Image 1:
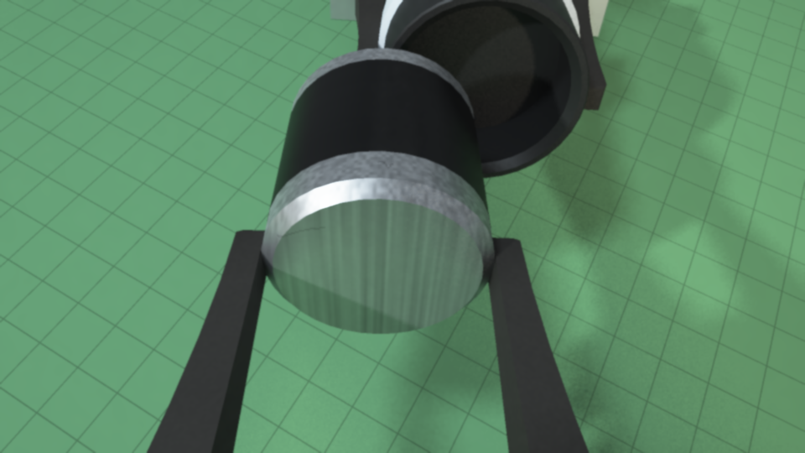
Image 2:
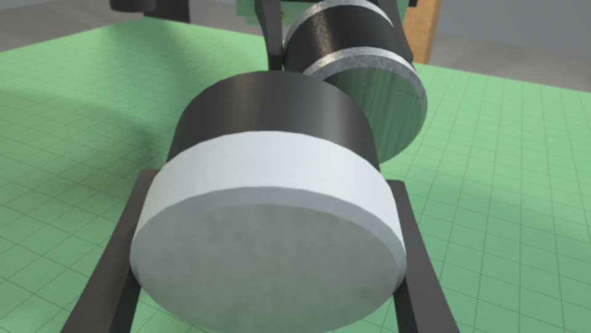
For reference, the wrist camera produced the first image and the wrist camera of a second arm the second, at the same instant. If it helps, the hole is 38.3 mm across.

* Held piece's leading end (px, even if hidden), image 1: [382, 125]
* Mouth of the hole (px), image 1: [482, 96]
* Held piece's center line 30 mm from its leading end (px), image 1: [379, 234]
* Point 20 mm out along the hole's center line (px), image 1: [488, 150]
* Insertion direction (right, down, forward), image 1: [0.04, -0.67, 0.74]
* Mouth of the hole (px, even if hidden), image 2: [275, 153]
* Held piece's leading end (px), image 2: [358, 123]
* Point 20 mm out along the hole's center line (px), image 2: [277, 101]
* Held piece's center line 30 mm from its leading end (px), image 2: [342, 64]
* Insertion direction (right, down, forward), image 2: [0.00, 0.71, -0.70]
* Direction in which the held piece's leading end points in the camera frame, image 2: [0.05, 0.67, -0.74]
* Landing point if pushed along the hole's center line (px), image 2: [364, 159]
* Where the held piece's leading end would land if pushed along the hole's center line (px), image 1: [386, 92]
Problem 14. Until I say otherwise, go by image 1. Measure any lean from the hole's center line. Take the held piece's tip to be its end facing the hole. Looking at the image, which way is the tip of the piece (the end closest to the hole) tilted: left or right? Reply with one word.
left
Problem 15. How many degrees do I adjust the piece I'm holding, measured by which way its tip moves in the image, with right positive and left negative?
2°
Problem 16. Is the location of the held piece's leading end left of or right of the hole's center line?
Left
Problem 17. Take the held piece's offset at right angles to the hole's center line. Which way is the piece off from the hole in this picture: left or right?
left
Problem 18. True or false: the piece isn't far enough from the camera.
True
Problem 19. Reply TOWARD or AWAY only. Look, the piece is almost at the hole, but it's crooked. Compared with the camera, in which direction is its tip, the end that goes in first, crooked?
TOWARD
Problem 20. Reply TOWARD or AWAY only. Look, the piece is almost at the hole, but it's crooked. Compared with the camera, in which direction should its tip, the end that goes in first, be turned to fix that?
AWAY
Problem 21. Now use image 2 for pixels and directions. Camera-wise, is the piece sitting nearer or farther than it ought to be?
farther
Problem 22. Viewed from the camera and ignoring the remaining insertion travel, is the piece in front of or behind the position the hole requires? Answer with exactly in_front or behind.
behind
